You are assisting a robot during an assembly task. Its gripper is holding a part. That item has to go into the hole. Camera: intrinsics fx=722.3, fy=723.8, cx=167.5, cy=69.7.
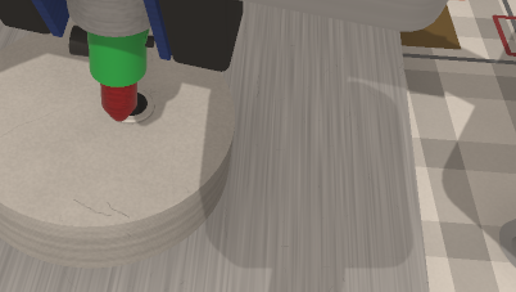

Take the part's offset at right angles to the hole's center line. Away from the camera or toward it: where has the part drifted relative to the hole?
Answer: Toward it
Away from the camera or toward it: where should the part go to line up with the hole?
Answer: Away from it
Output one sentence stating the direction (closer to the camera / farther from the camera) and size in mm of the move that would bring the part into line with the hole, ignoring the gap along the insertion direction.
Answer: Move it 20 mm farther from the camera.
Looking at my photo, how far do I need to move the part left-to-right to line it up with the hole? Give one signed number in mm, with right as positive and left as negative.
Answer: +2 mm
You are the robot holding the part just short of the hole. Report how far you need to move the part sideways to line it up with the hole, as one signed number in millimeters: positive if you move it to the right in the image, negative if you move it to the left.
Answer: +2 mm
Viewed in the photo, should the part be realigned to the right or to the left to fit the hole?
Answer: Right
